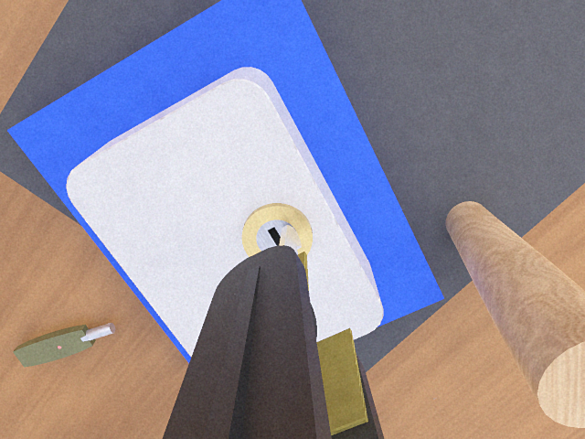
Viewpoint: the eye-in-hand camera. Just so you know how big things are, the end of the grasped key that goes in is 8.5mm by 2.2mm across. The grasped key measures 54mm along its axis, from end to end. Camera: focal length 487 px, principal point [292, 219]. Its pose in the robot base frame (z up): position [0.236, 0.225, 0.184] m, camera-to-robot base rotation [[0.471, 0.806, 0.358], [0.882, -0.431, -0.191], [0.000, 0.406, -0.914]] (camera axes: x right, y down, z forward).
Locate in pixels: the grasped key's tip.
[292, 231]
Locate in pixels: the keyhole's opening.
[277, 239]
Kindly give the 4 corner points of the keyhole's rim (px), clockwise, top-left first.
[267, 230], [274, 226], [287, 247], [279, 251]
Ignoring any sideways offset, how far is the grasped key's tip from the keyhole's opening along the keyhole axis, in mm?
0 mm
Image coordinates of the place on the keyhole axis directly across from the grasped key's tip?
[277, 239]
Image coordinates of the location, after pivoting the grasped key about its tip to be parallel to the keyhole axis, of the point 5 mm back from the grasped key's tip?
[292, 238]
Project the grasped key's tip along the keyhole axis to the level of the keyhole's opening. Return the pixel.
[292, 231]
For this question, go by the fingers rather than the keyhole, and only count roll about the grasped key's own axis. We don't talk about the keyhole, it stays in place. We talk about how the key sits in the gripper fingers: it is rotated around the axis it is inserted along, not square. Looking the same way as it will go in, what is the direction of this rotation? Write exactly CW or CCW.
CCW
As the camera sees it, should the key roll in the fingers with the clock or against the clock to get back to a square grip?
with the clock
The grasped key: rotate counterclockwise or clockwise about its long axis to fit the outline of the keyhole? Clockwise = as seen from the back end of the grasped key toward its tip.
clockwise
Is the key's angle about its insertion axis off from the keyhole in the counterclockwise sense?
Yes.
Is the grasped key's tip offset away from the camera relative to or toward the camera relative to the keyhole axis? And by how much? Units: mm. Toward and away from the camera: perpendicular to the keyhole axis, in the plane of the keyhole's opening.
toward, 3 mm
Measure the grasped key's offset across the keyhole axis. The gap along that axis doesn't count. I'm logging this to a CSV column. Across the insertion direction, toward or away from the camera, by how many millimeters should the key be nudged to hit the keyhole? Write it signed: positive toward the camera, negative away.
-3
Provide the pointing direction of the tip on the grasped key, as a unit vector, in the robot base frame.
[0.00, 0.06, -1.00]
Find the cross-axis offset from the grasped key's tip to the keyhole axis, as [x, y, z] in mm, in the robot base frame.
[0.0, -6.0, 0.0]
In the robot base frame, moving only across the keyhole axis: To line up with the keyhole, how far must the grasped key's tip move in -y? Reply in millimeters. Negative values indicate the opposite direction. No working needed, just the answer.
6
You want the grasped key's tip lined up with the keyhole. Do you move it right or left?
left
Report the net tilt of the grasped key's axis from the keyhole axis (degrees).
3 degrees
